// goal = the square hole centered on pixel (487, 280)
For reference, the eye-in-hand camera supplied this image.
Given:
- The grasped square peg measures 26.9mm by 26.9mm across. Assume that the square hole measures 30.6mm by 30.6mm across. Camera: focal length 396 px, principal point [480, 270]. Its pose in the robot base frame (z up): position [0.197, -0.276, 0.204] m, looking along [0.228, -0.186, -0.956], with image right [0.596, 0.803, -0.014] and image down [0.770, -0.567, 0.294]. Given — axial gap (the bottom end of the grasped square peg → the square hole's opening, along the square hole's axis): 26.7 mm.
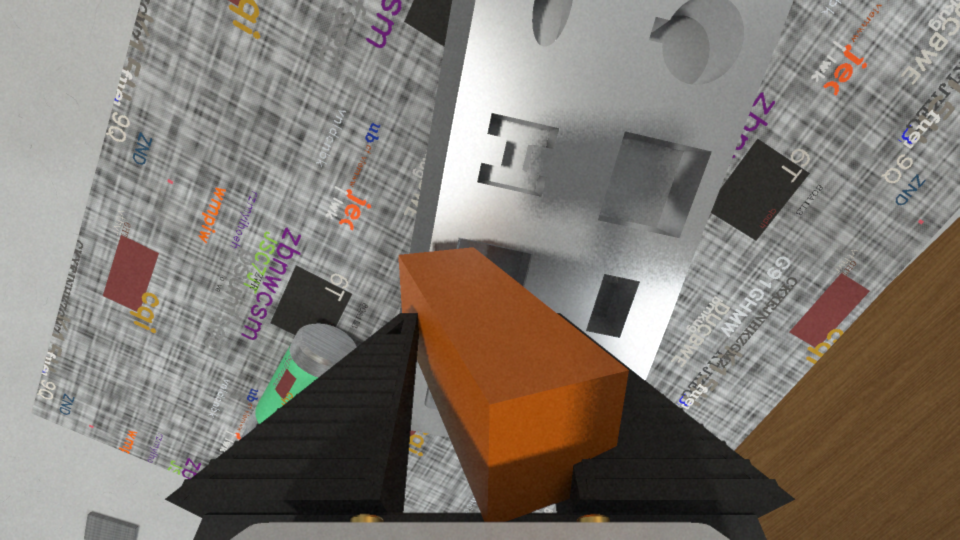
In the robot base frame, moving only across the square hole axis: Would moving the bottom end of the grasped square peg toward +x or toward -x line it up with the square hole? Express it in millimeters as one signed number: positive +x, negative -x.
+16.0

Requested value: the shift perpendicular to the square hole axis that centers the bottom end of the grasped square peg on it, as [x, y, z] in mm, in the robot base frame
[16.0, 10.5, 0.0]

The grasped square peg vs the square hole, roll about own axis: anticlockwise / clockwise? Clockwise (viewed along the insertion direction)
Anticlockwise

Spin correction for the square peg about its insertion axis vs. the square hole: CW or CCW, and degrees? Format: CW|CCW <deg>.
CW 12

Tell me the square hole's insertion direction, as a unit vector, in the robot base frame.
[0.00, 0.00, -1.00]

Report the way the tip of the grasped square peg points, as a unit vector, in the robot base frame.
[-0.26, -0.27, -0.93]

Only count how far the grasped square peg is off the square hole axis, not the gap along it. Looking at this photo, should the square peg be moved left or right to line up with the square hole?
It should be moved right.

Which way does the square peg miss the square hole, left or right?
left

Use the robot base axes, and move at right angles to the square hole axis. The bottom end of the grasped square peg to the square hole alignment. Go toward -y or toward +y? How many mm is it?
+y, 10.5 mm

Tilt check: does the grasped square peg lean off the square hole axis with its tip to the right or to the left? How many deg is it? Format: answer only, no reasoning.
Left, 22 degrees

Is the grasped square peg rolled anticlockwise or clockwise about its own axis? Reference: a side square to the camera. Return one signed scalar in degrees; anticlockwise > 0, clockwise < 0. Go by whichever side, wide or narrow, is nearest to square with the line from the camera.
-32

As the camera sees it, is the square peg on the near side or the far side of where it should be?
the near side

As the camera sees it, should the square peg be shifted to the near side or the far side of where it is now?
the far side

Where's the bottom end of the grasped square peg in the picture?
[438, 286]

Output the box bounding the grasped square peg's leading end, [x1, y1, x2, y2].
[398, 247, 473, 326]

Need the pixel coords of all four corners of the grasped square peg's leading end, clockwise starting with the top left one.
[398, 254], [473, 247], [473, 314], [402, 326]

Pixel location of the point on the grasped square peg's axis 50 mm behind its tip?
[491, 359]

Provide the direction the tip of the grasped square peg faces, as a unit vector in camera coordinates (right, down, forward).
[-0.36, -0.32, 0.88]

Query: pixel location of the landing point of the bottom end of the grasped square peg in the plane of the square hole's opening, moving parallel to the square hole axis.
[445, 265]

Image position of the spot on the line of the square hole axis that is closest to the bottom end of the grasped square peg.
[488, 304]

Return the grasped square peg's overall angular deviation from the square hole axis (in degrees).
22 degrees
